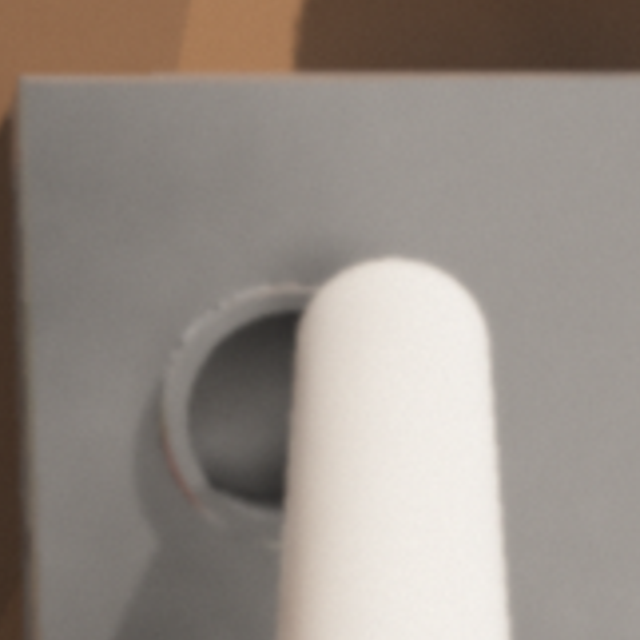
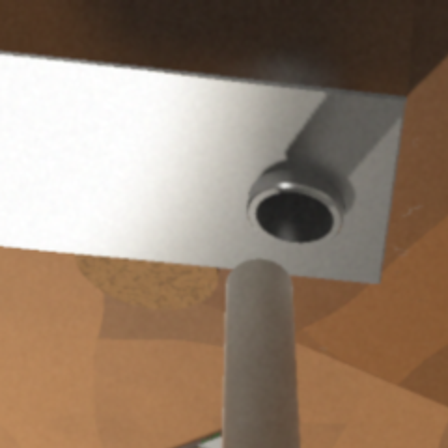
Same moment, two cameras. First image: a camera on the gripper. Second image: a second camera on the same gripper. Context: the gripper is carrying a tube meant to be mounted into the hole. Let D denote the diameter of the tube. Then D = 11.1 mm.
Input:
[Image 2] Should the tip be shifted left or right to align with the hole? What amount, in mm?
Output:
right, 4.3 mm

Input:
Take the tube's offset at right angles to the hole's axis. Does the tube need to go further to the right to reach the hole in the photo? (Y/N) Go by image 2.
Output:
Y

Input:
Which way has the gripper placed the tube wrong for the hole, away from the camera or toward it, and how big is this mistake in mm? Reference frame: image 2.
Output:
Away from the camera, 4.9 mm.

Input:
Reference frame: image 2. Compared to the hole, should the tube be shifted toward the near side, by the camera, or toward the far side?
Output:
Toward the near side, 4.9 mm.

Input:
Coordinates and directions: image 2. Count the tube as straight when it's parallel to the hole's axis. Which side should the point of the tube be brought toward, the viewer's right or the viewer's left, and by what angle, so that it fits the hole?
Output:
The viewer's right, 5.3°

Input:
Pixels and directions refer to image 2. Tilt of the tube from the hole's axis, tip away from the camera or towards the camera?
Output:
away

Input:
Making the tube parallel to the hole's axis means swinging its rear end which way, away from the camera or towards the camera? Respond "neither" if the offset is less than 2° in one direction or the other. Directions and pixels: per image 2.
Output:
away
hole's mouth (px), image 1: [295, 417]
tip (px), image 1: [392, 348]
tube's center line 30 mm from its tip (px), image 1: [392, 577]
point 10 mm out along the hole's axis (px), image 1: [311, 426]
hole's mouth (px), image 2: [294, 218]
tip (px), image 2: [259, 286]
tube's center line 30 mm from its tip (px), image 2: [260, 403]
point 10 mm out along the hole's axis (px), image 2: [288, 266]
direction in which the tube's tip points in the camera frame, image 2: [-0.09, -0.68, 0.73]
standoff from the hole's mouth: 11.5 mm
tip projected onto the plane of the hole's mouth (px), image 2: [267, 232]
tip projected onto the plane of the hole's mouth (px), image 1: [369, 342]

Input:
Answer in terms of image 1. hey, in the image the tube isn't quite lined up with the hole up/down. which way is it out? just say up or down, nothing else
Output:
up

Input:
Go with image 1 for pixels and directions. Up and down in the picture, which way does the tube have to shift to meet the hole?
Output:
Down
